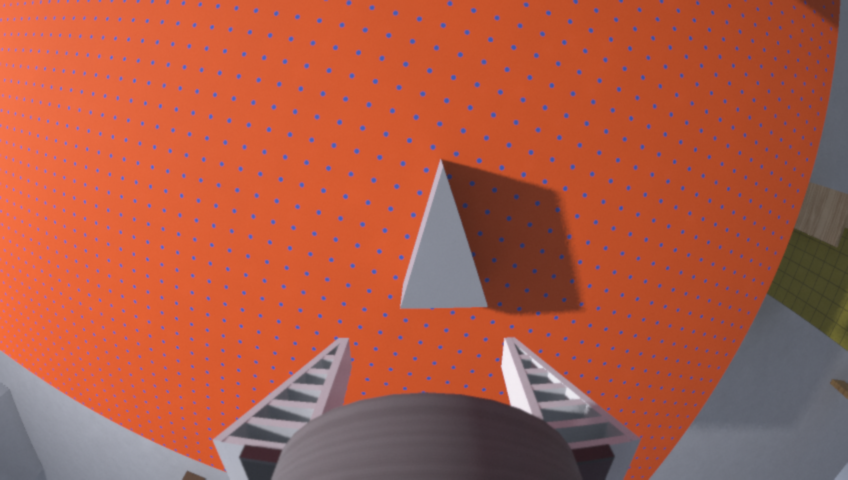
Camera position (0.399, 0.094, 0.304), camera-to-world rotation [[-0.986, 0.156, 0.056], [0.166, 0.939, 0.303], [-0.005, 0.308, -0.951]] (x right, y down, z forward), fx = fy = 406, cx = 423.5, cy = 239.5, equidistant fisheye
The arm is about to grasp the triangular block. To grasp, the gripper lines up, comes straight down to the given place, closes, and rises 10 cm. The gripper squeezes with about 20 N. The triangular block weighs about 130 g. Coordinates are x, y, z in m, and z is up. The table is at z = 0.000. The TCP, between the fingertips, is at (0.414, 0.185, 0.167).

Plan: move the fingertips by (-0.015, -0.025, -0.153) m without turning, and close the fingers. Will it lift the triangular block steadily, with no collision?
Yes

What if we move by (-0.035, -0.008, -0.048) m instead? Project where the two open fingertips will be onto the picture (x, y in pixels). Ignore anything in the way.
(431, 277) and (552, 275)

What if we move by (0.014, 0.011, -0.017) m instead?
(334, 354) and (468, 355)
